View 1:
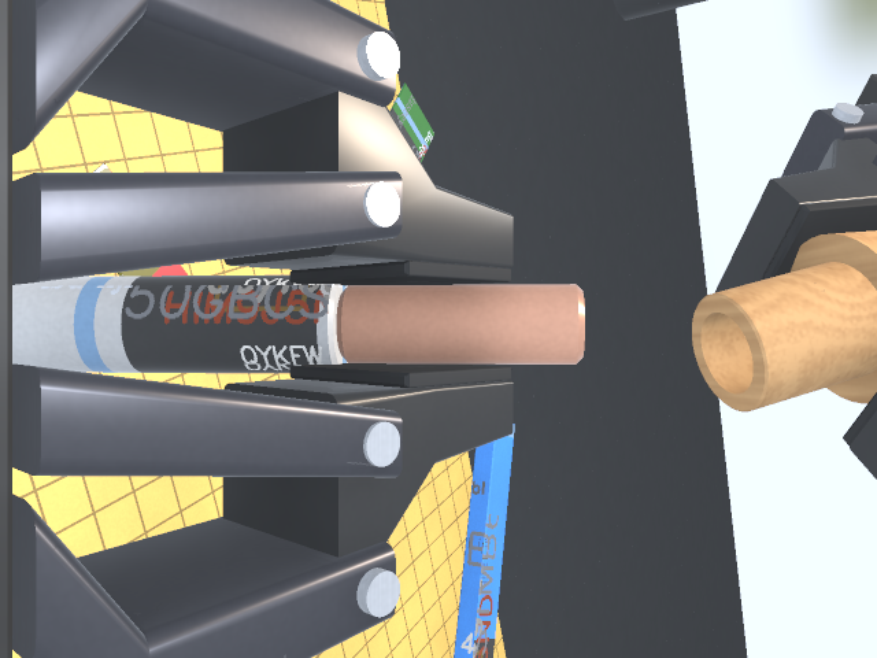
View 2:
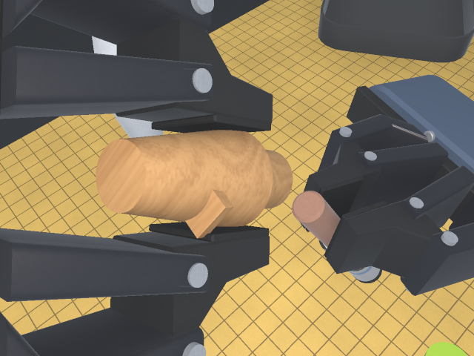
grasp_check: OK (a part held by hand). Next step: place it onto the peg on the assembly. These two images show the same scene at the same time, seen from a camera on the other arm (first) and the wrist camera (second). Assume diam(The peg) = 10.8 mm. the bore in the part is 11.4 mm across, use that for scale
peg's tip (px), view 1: [582, 324]
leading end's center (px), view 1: [725, 353]
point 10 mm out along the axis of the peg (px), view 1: [658, 324]
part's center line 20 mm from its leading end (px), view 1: [849, 317]
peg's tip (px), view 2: [307, 205]
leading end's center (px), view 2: [266, 179]
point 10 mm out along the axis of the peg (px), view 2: [295, 193]
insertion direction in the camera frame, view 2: [0.46, 0.41, 0.79]
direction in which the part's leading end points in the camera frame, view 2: [0.56, 0.02, 0.83]
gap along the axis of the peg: 19.5 mm
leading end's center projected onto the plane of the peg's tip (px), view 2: [291, 203]
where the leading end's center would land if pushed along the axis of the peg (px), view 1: [580, 352]
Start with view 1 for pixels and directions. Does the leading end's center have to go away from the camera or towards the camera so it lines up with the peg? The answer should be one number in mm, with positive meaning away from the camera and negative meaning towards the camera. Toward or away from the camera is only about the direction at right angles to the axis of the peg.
-3.6
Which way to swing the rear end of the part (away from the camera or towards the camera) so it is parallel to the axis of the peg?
towards
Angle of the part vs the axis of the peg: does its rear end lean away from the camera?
yes
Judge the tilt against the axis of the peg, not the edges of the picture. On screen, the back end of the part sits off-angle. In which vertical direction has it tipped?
Up
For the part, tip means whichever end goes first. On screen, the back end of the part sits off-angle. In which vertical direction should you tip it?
Down
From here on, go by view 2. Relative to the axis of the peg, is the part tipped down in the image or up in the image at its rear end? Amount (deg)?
down, 21°
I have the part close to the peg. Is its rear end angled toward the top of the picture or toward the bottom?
Bottom
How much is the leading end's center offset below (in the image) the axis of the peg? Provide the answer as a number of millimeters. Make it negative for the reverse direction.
-1.7
